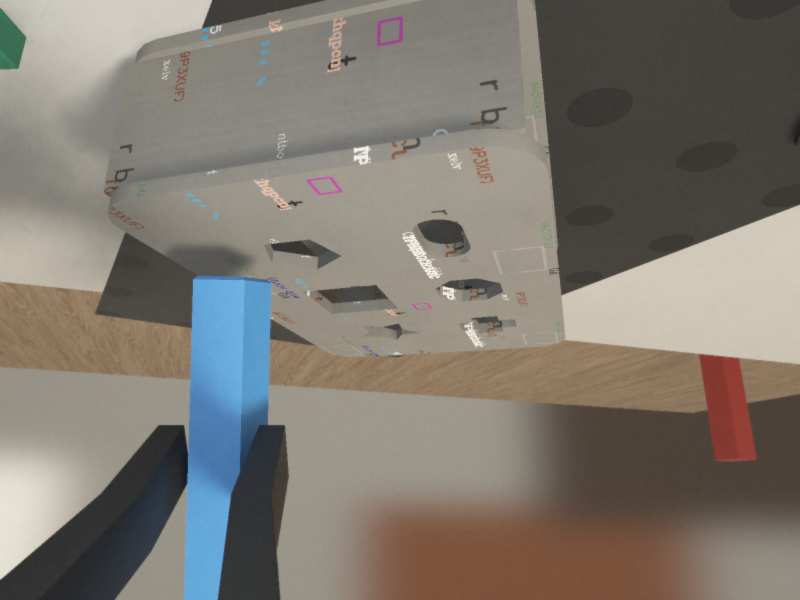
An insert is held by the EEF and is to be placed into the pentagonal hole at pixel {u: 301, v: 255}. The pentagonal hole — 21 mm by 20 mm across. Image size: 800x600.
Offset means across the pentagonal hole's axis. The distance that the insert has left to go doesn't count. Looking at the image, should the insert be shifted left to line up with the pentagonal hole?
No
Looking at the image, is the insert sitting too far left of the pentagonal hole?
Yes
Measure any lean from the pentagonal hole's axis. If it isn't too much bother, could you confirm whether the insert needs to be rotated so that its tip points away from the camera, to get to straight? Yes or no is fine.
Yes
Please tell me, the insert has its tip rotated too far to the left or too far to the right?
Too far to the left.
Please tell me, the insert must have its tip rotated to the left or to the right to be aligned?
To the right.
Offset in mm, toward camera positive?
2.5 mm
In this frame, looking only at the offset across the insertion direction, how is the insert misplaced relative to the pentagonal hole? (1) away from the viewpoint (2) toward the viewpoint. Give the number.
2
